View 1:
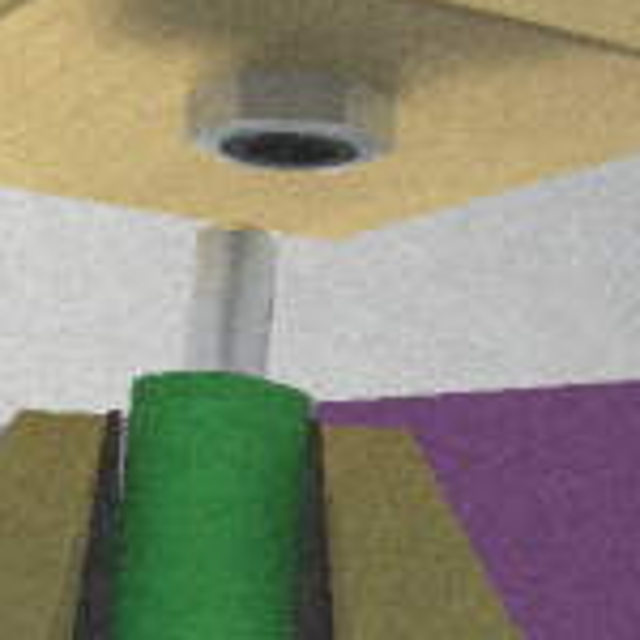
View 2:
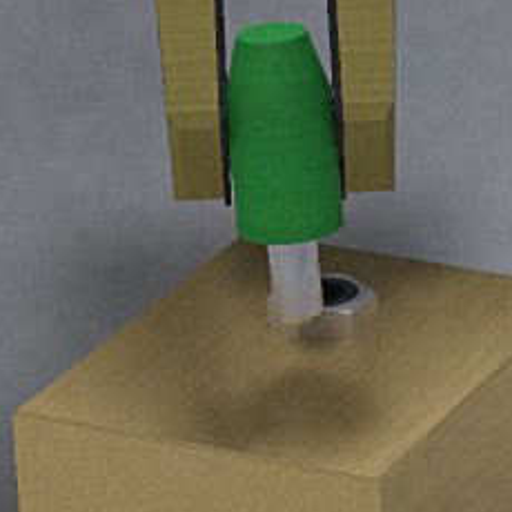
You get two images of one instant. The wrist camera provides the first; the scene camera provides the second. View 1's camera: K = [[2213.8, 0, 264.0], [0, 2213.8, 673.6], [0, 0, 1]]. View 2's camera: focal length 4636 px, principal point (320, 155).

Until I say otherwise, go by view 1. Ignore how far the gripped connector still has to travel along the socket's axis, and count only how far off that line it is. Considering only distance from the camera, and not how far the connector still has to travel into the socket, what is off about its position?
It is too far from the camera

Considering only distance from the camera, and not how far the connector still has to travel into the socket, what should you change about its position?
Move it closer to the camera

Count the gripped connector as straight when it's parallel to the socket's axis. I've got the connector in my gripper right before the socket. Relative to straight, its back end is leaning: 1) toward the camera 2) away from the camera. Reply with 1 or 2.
1

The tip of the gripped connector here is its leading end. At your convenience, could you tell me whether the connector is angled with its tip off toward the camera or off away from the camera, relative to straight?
Away

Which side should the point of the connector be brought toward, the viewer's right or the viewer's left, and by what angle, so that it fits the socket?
The viewer's left, 3°
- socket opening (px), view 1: (289, 150)
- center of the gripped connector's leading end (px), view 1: (238, 229)
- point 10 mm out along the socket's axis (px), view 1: (281, 315)
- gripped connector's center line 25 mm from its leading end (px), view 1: (202, 604)
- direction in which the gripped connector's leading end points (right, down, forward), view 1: [0.09, -0.99, 0.08]
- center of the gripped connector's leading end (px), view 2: (299, 318)
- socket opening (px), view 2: (321, 292)
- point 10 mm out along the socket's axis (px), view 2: (318, 212)
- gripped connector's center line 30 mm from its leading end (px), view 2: (274, 65)
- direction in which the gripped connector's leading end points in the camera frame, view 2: [0.09, 0.95, 0.31]
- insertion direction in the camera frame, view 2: [0.04, 0.92, 0.38]
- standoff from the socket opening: 2.4 mm
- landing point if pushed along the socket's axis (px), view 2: (300, 337)
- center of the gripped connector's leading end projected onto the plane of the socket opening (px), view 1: (240, 193)

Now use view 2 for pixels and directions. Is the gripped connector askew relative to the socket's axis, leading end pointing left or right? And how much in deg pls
right, 3 deg
